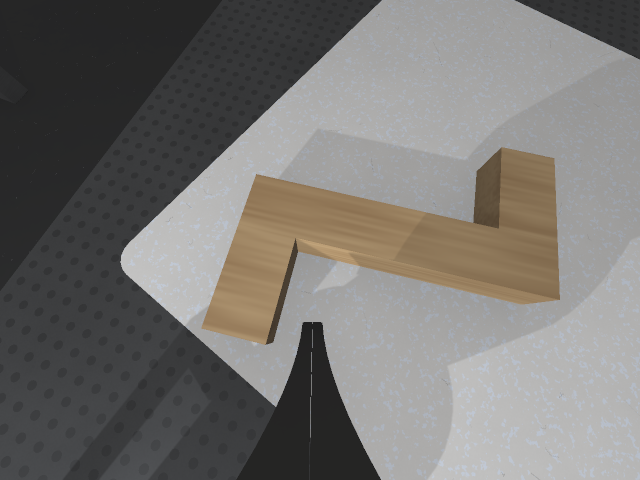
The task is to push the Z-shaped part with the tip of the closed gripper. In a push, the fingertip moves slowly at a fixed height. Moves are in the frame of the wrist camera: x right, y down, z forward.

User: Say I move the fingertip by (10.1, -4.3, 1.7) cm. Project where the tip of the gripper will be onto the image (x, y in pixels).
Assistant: (486, 242)

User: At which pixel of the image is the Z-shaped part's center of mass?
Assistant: (392, 240)

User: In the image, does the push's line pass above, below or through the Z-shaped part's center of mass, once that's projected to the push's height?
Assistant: Below it

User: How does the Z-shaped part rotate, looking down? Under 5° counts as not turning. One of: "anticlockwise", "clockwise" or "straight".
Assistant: anticlockwise

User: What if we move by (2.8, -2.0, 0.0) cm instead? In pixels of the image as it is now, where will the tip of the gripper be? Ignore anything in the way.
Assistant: (366, 287)
